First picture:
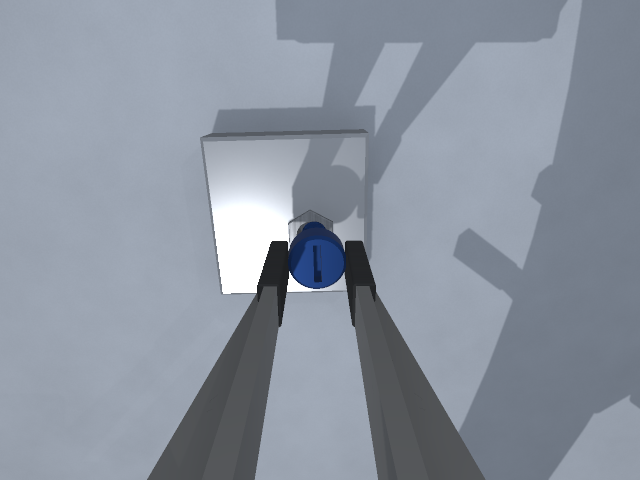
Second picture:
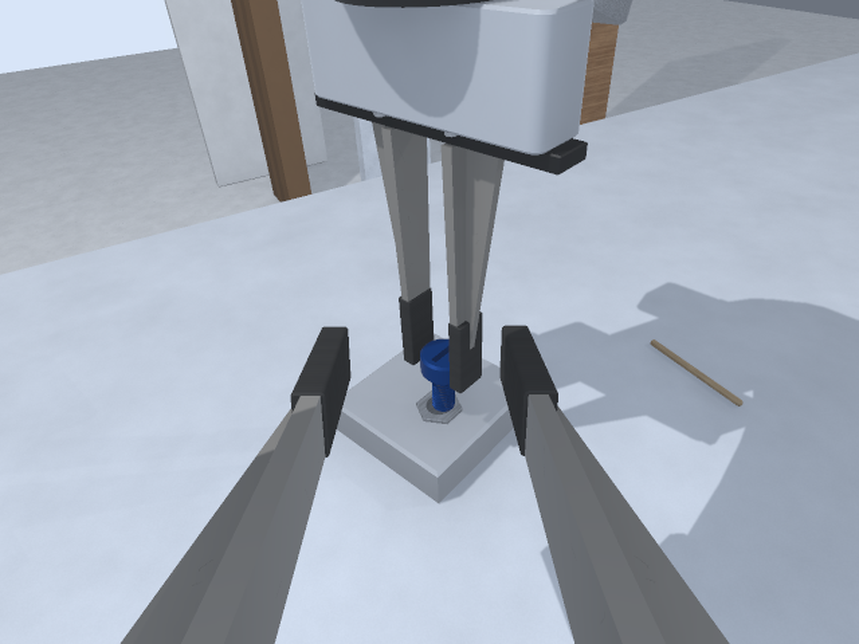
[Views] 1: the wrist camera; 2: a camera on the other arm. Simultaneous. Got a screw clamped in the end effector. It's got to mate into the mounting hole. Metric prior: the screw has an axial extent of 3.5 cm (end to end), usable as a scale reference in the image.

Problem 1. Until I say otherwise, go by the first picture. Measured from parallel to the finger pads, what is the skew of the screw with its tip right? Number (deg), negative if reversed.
-3

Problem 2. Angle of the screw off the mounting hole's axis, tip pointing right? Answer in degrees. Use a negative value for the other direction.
-3

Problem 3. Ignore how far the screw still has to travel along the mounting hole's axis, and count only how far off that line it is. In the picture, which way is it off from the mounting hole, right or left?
right

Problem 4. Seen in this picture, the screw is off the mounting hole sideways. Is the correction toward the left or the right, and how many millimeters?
Toward the left, 1.5 mm

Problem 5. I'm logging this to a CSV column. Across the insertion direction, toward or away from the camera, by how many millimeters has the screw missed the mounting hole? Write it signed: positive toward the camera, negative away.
1.6
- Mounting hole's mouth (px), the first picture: [310, 235]
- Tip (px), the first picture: [314, 232]
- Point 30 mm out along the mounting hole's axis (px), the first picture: [309, 261]
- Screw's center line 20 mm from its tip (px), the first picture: [315, 248]
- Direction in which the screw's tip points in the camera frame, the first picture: [-0.05, -0.35, 0.93]
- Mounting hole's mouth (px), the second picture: [439, 405]
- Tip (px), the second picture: [443, 403]
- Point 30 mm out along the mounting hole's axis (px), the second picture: [437, 361]
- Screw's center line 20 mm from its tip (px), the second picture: [443, 375]
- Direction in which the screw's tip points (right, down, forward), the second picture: [0.01, 0.77, 0.63]
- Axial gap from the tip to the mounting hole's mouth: 0.8 mm
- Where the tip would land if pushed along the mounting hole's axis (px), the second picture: [443, 404]
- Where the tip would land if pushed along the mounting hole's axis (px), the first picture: [314, 232]

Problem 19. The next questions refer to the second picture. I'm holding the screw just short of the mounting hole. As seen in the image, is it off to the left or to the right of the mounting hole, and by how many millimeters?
To the right, 2.2 mm

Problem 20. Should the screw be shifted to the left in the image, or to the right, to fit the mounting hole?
It should be shifted to the left.
